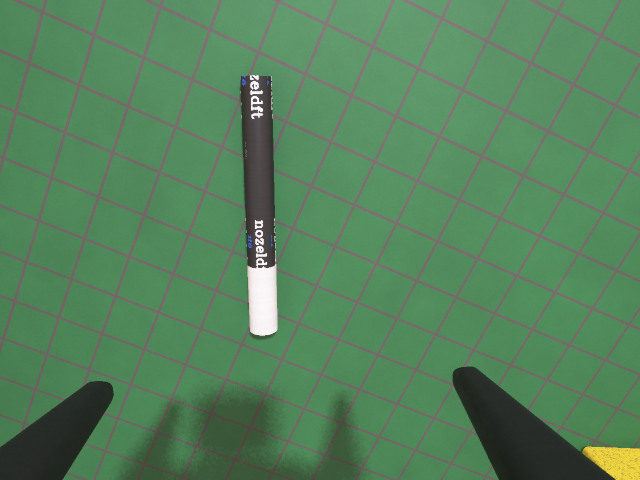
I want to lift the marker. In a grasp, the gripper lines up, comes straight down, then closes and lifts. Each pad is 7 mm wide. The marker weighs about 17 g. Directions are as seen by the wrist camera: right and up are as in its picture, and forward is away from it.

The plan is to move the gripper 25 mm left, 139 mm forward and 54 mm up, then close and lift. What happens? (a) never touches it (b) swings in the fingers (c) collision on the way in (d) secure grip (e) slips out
d

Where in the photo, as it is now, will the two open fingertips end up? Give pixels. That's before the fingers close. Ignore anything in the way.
[175, 214] and [339, 208]

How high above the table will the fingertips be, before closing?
6 mm

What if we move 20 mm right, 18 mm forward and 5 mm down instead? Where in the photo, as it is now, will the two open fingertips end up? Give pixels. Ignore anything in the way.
[205, 387] and [503, 376]
